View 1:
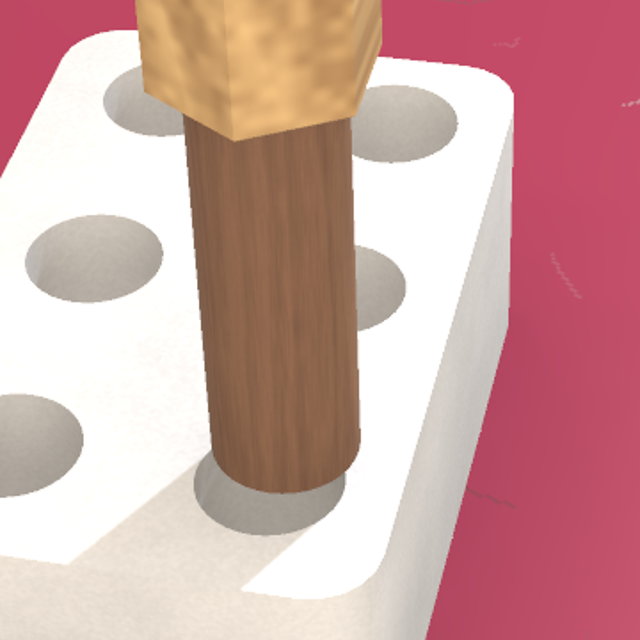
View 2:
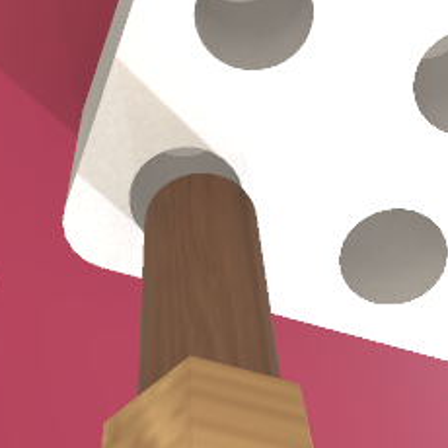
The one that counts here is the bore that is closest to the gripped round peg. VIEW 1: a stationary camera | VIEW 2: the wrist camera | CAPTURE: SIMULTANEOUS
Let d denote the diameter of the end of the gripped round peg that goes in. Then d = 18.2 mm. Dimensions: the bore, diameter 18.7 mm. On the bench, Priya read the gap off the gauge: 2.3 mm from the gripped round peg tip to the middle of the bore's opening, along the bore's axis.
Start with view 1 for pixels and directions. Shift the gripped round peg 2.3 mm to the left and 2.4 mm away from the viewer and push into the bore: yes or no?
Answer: No. That move goes the wrong way. Shift the gripped round peg 2.3 mm to the left and 2.4 mm toward the viewer. Then guide it straight in.
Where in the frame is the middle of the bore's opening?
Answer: [269, 480]
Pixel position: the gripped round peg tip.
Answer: [286, 452]
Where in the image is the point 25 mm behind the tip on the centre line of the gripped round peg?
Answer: [277, 297]
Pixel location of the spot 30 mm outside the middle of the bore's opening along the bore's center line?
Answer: [257, 293]
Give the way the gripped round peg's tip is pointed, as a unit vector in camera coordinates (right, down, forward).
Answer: [0.02, 0.72, 0.69]
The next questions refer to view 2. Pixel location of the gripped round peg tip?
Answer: [200, 218]
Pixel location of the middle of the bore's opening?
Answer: [186, 198]
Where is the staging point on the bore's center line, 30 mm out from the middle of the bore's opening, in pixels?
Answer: [189, 296]
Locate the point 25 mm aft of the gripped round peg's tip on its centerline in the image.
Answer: [205, 300]
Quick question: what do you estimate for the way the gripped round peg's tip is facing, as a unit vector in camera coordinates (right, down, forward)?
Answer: [-0.07, -0.34, 0.94]
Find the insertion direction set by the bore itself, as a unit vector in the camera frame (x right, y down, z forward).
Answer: [-0.07, -0.34, 0.94]
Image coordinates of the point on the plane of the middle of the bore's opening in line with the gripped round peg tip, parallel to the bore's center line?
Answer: [200, 211]
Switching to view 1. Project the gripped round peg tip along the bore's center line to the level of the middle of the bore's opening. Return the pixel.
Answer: [287, 465]
